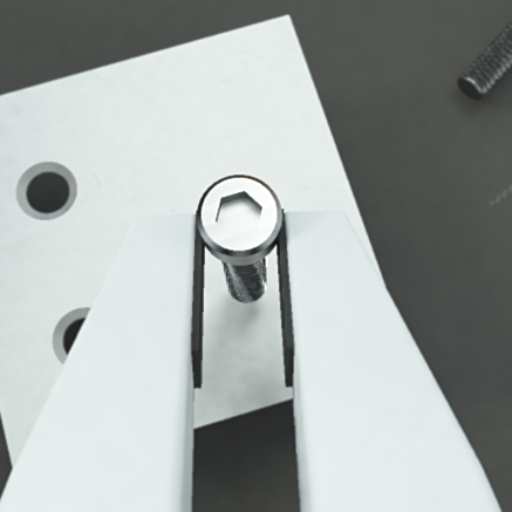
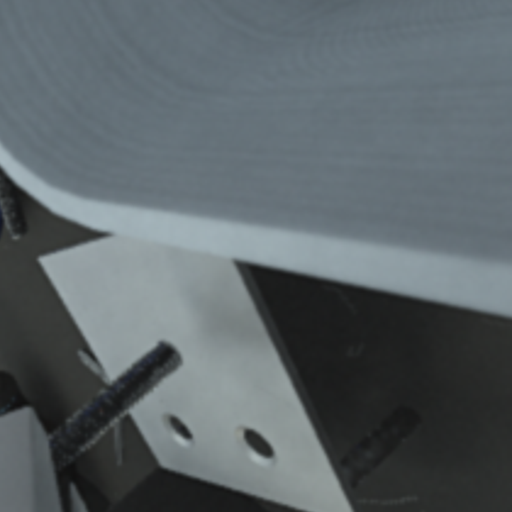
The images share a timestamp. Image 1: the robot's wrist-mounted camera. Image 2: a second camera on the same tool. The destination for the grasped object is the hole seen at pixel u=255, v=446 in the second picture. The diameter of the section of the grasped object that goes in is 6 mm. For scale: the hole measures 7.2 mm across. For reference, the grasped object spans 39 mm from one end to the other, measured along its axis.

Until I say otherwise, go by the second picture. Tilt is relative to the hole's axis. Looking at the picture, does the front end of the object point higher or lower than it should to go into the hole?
higher
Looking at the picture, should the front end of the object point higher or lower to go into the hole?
lower
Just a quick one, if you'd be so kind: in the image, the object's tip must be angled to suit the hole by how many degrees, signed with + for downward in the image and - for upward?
+2°
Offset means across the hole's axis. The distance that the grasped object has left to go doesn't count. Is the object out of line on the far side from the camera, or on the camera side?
On the camera side, 12.5 mm.
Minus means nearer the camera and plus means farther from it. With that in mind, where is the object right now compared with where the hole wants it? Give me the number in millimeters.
-12.5 mm
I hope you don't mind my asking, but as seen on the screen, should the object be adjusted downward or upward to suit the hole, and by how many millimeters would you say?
Downward, 22.7 mm
